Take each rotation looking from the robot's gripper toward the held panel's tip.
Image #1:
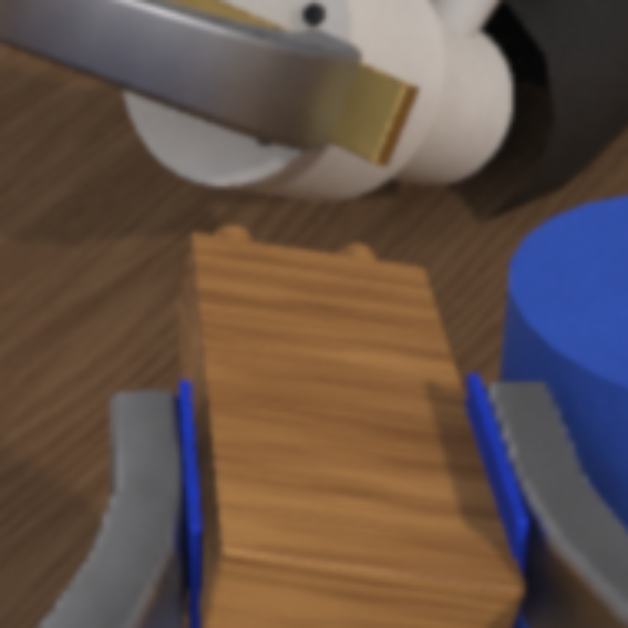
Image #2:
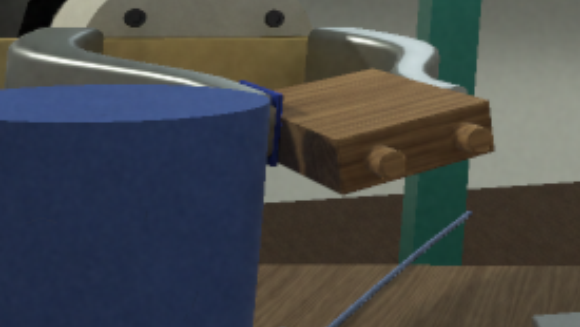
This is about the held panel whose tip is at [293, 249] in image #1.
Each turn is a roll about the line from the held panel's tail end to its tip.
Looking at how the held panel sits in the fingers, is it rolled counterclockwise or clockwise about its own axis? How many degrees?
clockwise, 11°
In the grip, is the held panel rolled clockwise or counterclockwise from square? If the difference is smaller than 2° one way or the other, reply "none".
clockwise
